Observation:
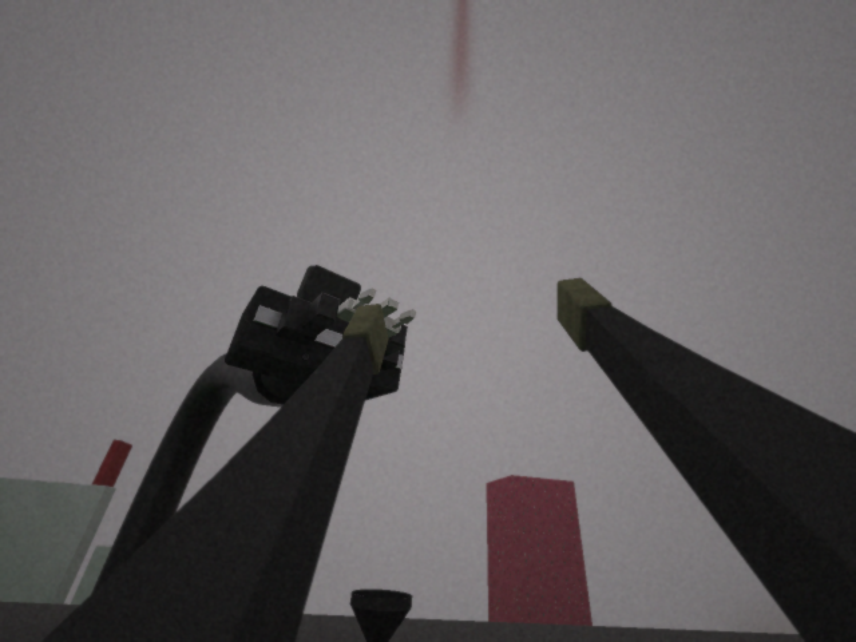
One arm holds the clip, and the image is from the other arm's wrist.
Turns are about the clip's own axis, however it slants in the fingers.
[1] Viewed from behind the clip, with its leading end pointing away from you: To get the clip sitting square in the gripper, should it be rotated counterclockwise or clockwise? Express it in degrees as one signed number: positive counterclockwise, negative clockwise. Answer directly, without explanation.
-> -4
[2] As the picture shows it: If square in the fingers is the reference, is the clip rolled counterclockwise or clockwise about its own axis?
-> clockwise
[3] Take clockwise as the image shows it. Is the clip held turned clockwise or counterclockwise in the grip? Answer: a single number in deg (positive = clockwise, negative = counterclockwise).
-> +4
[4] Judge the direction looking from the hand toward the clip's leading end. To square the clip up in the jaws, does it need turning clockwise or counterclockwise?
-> clockwise
